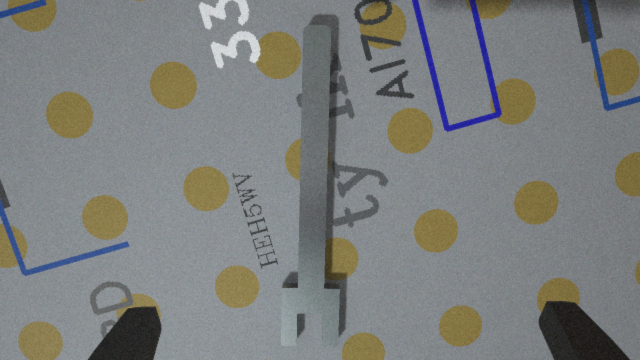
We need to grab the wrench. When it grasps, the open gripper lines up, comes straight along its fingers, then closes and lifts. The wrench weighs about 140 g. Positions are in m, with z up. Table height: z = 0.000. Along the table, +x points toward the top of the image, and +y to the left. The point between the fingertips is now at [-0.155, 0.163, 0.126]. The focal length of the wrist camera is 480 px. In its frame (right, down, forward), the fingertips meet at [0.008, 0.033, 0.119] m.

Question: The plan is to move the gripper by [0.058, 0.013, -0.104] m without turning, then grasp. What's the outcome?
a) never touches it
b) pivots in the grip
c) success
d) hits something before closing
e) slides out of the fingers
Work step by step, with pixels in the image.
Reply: Open fingertips: [196, 97] and [409, 96]
Their height above the table: 0.023 m
Way in: clear.
Between the pads: nothing. They close 0.015 m short of it.
Answer: a
